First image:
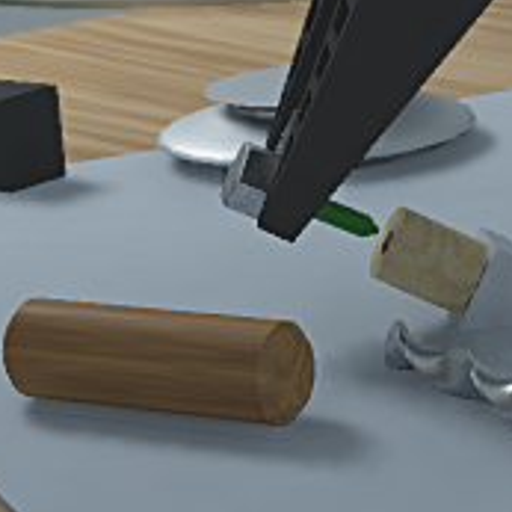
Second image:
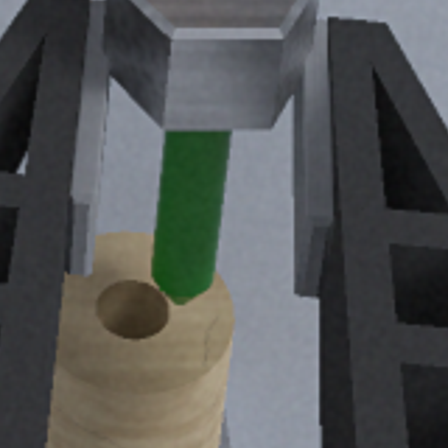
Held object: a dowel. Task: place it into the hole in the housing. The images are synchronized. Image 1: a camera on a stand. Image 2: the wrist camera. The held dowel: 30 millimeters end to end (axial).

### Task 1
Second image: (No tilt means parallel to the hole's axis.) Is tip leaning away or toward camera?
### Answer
toward
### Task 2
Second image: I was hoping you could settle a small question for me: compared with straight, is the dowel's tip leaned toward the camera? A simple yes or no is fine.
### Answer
Yes
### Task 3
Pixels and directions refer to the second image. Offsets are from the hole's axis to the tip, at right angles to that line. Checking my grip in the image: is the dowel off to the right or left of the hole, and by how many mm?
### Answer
Right, 3.3 mm
